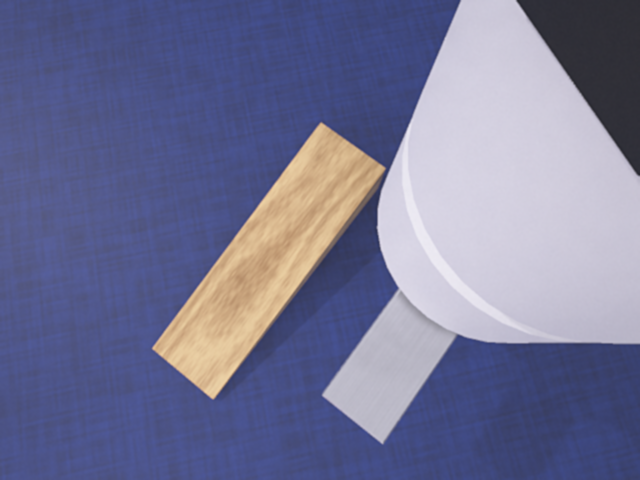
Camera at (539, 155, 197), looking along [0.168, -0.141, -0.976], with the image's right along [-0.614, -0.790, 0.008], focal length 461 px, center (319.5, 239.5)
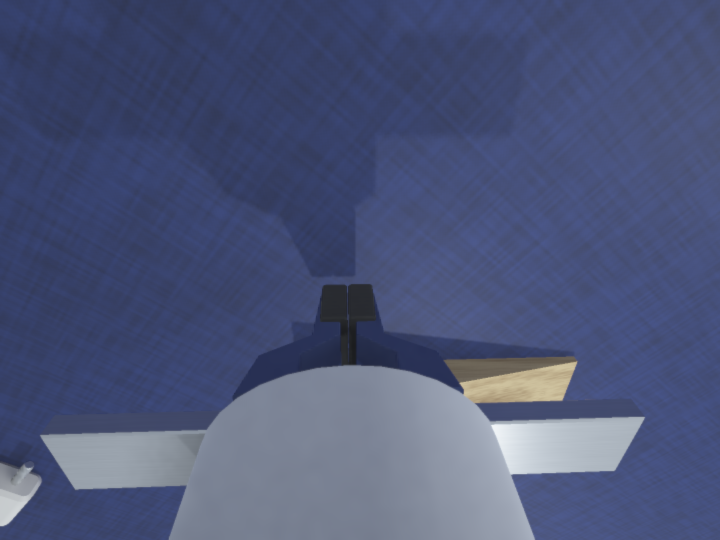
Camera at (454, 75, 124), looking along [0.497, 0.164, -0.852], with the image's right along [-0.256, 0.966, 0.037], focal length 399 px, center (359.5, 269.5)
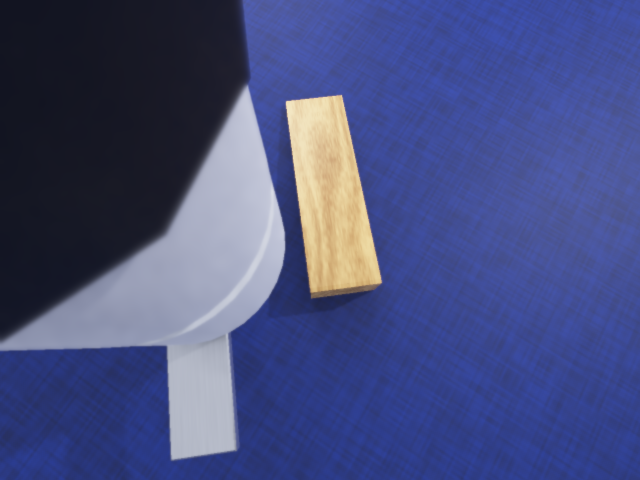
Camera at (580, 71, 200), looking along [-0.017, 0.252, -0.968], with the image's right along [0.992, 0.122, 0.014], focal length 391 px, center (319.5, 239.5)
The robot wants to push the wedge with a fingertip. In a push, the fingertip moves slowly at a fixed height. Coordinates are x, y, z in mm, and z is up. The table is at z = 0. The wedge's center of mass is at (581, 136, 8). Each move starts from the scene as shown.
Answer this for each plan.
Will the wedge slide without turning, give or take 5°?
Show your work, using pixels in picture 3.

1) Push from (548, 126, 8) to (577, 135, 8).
Center of mass: (331, 211)
Path: (265, 223) to (323, 214)
The line of the push goes through the center of mass.
That leaves almost no lever to turn it.
Answer: Yes.

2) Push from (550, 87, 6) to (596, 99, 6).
Center of mass: (331, 211)
Path: (257, 299) to (353, 286)
Looking along the push, its line passes 40 mm right of the center of mass.
Pushing on the right turns it counterclockwise.
Answer: No.

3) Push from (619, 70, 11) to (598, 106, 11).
Center of mass: (331, 211)
Path: (396, 353) to (359, 273)
The line of the push goes through the center of mass.
That leaves almost no lever to turn it.
Answer: Yes.

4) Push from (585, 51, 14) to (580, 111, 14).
Center of mass: (331, 211)
Path: (319, 389) to (325, 256)
Looking along the push, its line passes 2 mm left of the center of mass.
That leaves almost no lever to turn it.
Answer: Yes.

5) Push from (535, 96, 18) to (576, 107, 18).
Center of mass: (331, 211)
Path: (224, 273) to (315, 261)
Looking along the push, its line passes 27 mm right of the center of mass.
Pushing on the right turns it counterclockwise.
Answer: No.
